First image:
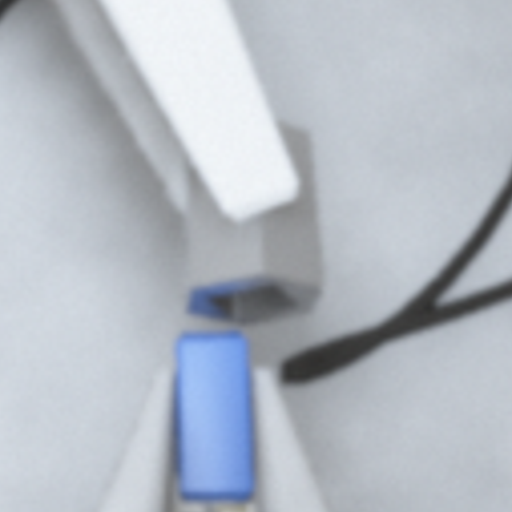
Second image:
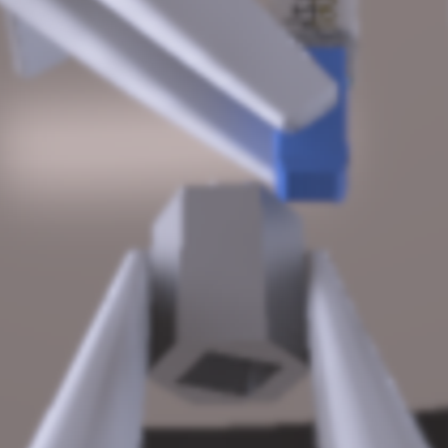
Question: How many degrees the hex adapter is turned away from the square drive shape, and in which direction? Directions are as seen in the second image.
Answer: 26° clockwise
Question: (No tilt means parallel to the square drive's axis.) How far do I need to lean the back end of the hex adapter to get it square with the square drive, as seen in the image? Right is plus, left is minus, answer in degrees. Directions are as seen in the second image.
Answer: -4°
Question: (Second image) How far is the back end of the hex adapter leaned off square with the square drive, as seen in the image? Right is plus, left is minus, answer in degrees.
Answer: 4°
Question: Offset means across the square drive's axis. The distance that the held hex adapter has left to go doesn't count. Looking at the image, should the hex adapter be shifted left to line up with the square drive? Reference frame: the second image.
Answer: No
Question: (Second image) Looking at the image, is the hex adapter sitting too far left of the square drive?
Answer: Yes
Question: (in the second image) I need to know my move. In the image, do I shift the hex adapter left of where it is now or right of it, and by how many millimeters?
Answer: Right of it, 14 mm
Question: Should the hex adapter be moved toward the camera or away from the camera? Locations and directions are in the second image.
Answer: toward the camera
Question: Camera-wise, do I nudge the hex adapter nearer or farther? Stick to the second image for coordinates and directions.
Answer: nearer
